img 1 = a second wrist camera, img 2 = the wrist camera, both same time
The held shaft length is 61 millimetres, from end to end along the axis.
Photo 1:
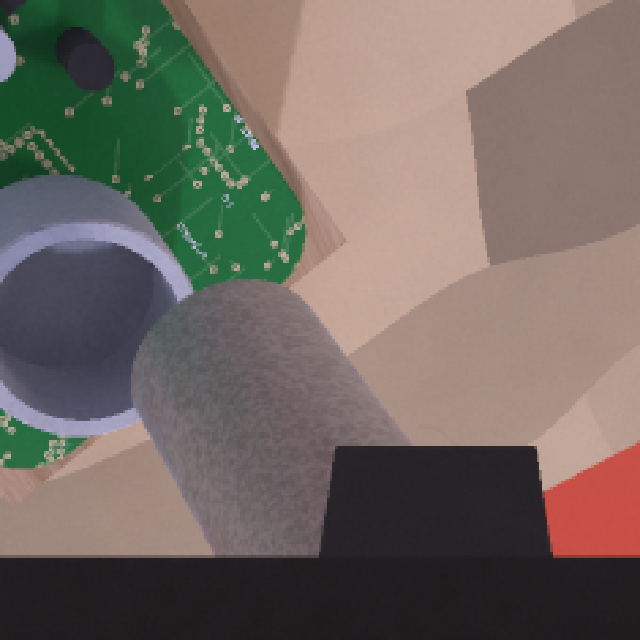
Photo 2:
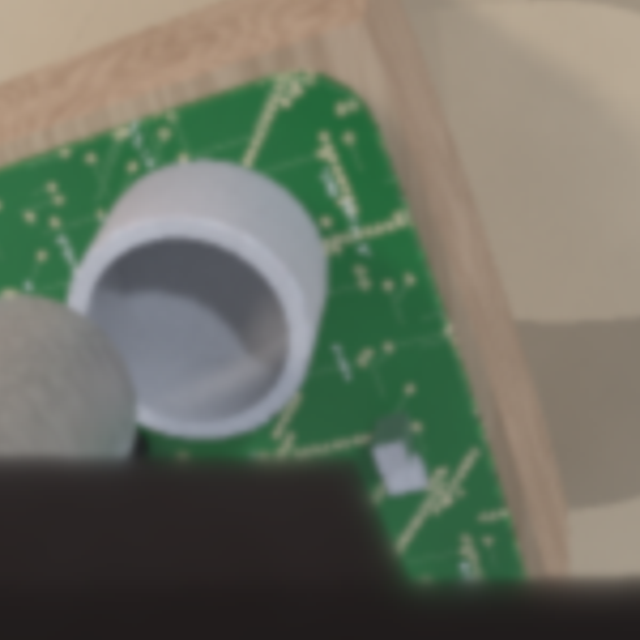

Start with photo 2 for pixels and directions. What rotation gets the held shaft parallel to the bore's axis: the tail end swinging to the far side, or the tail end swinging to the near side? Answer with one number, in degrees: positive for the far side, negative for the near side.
9.4
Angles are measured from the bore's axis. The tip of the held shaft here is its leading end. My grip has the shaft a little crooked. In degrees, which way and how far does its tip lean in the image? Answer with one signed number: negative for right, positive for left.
-7.2°
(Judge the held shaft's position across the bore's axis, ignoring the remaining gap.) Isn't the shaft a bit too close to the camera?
No
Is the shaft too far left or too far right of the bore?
left
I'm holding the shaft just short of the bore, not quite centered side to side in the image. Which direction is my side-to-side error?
Leftward.
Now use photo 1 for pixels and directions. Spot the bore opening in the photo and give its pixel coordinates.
[86, 333]
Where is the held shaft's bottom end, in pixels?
[229, 368]
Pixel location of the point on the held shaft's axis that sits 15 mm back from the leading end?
[280, 448]
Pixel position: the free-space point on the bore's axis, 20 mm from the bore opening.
[121, 406]
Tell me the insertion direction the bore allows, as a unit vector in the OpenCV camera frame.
[-0.40, -0.55, 0.73]
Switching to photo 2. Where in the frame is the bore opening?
[186, 332]
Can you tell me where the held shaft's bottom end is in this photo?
[31, 402]
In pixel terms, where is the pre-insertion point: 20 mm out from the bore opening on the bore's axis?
[149, 424]
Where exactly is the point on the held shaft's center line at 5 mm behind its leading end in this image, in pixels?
[15, 417]
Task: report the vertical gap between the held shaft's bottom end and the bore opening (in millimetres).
19 mm
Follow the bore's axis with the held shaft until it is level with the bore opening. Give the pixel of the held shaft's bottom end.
[77, 319]
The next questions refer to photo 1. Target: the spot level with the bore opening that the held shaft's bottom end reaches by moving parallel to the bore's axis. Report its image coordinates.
[187, 304]
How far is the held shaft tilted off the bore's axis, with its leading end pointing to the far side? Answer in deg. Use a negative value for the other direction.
-11.8
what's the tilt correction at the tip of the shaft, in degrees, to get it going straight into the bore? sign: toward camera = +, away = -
-11.8°
